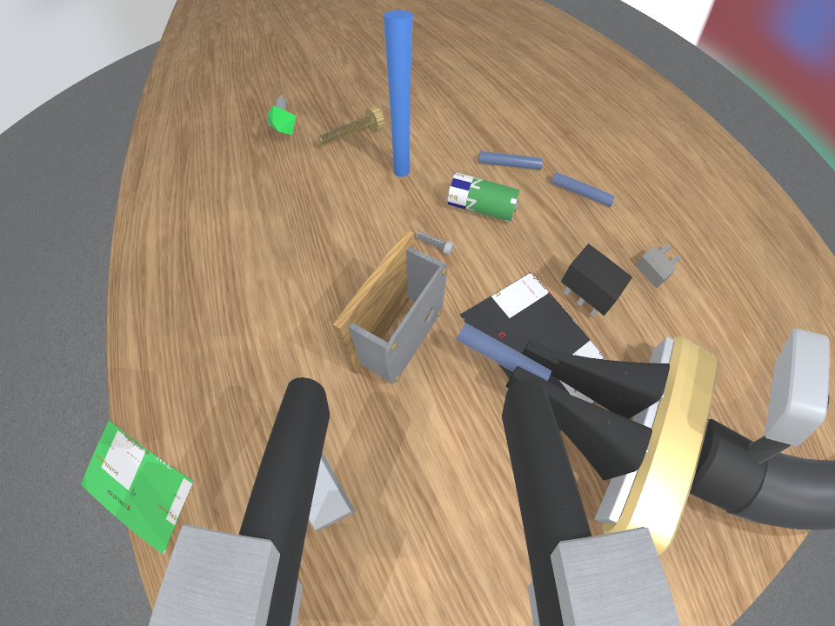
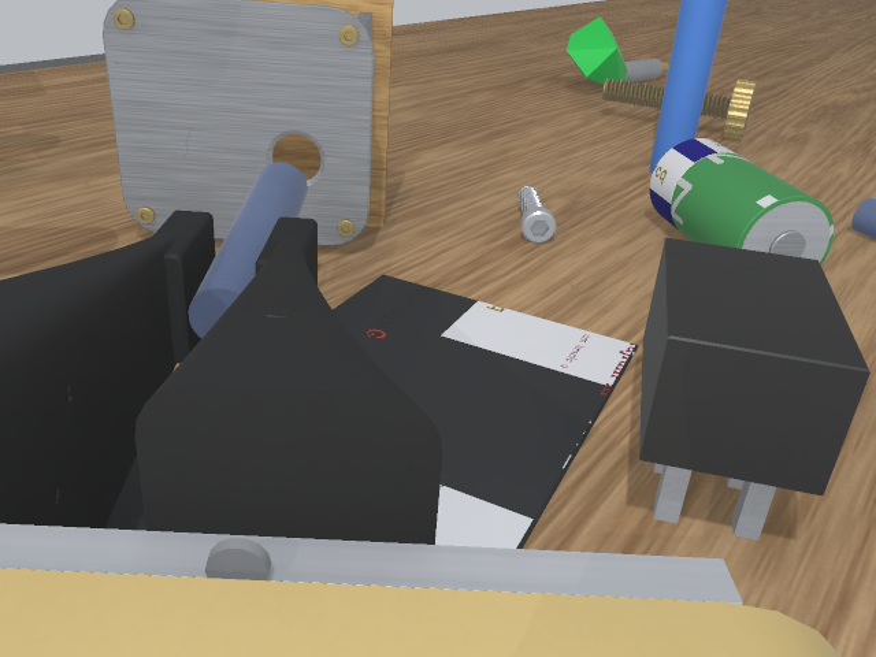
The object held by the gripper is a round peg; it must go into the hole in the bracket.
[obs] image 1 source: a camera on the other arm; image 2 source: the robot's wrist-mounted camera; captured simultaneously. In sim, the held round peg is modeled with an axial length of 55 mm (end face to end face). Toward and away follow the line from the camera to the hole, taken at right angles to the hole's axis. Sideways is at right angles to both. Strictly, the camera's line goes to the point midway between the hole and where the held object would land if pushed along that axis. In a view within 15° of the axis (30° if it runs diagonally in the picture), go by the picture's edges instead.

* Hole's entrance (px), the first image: [429, 315]
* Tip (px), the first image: [460, 331]
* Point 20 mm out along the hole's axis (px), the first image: [460, 331]
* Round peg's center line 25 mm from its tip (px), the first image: [499, 353]
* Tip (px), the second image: [282, 186]
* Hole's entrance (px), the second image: [296, 159]
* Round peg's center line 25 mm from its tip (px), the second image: [260, 236]
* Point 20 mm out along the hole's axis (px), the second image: [282, 186]
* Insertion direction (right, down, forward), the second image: [0.00, -0.48, 0.88]
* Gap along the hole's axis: 20 mm
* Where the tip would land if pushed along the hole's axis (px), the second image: [296, 159]
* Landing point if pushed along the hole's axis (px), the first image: [430, 315]
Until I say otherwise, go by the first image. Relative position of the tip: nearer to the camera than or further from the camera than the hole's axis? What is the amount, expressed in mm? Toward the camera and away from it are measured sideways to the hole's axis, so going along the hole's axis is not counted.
0 mm
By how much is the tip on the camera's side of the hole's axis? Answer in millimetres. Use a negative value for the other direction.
0
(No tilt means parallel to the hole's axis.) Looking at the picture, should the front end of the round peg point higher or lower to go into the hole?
lower
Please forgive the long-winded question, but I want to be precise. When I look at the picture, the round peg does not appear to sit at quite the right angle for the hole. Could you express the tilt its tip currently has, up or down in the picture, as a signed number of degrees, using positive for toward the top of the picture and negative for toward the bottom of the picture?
+2°
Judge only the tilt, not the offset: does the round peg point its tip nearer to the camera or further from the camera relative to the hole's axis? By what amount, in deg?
Nearer, 3°
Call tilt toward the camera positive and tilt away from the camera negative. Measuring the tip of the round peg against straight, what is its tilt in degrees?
+3°
